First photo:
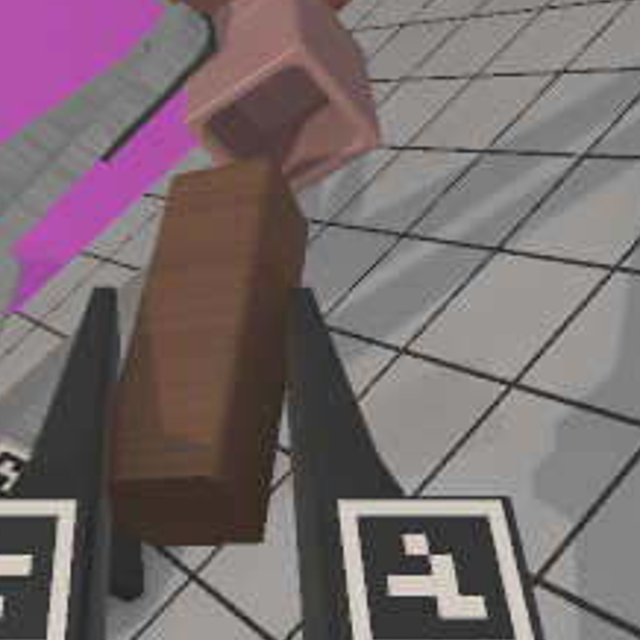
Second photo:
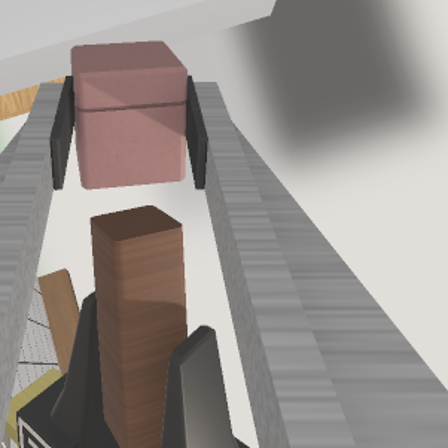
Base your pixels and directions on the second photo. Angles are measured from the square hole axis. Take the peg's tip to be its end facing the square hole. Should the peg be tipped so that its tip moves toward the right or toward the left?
Its tip should move toward the right.
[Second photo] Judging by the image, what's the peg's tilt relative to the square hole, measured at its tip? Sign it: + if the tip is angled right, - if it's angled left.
-2°
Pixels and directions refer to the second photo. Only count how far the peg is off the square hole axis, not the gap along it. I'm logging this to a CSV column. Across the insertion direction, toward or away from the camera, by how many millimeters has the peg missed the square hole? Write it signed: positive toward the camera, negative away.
7.5
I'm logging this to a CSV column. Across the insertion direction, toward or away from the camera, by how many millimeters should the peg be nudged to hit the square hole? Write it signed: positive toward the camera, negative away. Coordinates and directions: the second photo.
-7.5
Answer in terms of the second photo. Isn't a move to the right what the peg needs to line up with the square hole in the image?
No
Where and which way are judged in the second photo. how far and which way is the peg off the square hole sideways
1.4 mm right
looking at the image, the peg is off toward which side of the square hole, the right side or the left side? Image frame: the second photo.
the right side
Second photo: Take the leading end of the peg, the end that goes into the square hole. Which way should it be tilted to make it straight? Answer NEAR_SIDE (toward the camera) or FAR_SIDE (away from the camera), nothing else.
NEAR_SIDE
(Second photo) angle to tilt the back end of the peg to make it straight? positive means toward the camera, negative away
-12°
